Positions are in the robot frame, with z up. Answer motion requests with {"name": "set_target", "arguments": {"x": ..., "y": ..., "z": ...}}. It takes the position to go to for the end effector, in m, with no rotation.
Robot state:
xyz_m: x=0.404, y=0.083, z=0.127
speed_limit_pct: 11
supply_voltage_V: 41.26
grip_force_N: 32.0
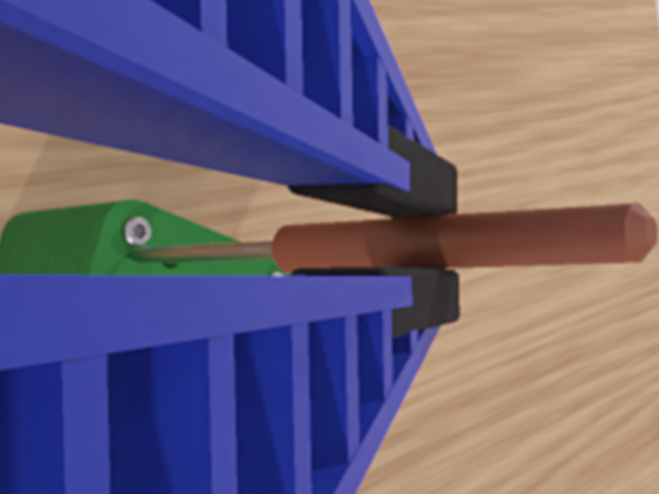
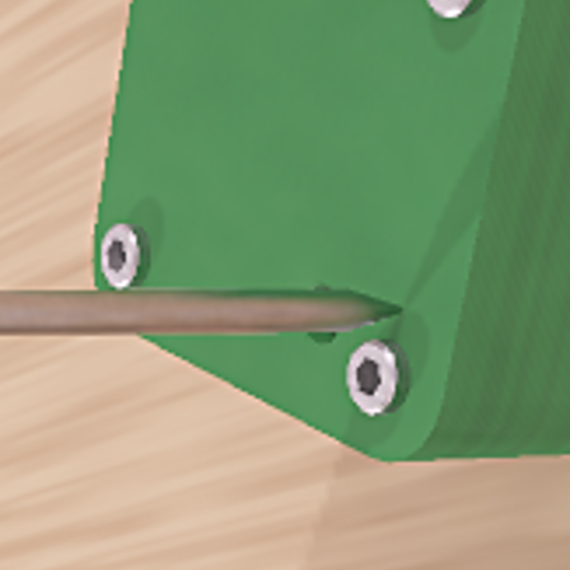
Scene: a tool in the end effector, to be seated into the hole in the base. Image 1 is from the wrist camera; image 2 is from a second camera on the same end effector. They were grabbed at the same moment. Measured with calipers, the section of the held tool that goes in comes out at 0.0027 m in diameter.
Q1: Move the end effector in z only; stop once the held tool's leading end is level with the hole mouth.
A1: {"name": "set_target", "arguments": {"x": 0.404, "y": 0.083, "z": 0.127}}
